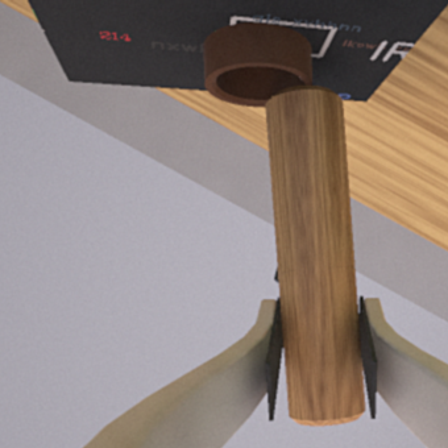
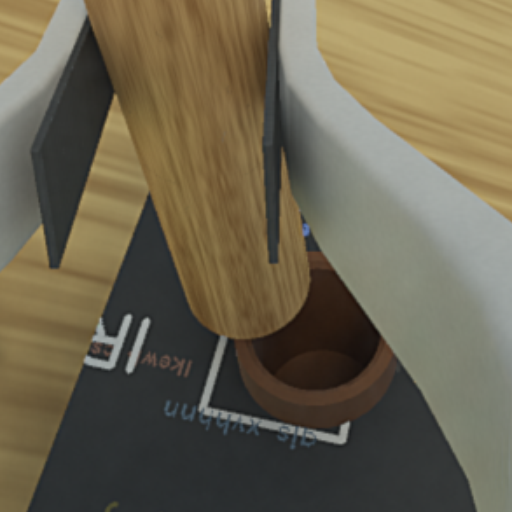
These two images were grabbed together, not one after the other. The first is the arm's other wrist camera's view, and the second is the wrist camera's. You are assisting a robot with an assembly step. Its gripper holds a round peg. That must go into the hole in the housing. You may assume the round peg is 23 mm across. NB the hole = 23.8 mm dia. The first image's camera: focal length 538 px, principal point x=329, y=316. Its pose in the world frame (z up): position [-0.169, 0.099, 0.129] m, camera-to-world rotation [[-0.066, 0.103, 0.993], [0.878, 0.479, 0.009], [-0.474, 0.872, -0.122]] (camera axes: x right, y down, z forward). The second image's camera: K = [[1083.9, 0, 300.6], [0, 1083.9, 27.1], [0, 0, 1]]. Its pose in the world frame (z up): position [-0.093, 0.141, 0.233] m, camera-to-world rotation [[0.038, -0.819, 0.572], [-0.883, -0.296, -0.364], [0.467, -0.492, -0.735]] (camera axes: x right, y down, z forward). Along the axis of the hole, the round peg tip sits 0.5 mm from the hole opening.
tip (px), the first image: x=303, y=98
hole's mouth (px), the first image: x=259, y=87
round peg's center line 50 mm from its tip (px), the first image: x=316, y=268
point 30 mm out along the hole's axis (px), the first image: x=263, y=194
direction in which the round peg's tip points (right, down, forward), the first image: [-0.07, -1.00, -0.01]
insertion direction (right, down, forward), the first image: [-0.03, -1.00, -0.01]
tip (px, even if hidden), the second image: x=249, y=285
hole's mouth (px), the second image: x=315, y=324
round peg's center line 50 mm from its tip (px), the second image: x=208, y=125
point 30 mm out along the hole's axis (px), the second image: x=308, y=238
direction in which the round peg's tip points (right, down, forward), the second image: [0.09, 0.66, 0.75]
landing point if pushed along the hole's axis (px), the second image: x=249, y=287
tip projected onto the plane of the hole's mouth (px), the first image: x=303, y=97
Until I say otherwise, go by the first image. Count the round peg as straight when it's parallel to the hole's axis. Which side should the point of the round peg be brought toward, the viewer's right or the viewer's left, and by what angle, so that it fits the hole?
The viewer's right, 2°
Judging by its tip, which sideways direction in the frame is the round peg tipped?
Left
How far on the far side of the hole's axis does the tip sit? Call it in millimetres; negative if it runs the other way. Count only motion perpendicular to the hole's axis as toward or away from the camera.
7
